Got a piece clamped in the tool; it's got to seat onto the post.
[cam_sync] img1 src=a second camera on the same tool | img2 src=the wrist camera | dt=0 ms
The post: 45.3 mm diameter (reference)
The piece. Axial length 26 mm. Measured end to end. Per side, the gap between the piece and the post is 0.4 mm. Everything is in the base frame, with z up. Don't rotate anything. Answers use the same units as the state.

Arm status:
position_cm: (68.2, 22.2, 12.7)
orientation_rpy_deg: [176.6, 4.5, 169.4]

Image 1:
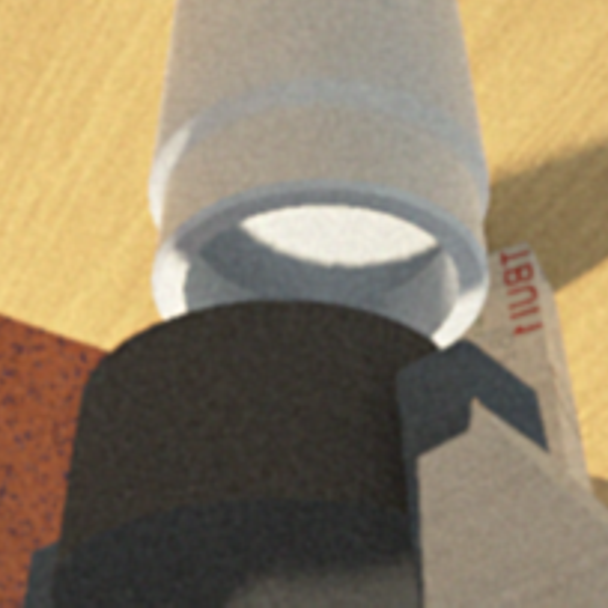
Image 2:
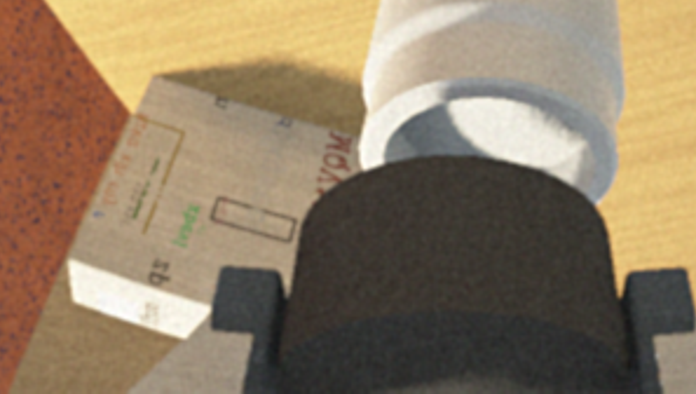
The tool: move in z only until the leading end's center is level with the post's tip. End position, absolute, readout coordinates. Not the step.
(68.2, 22.2, 10.6)
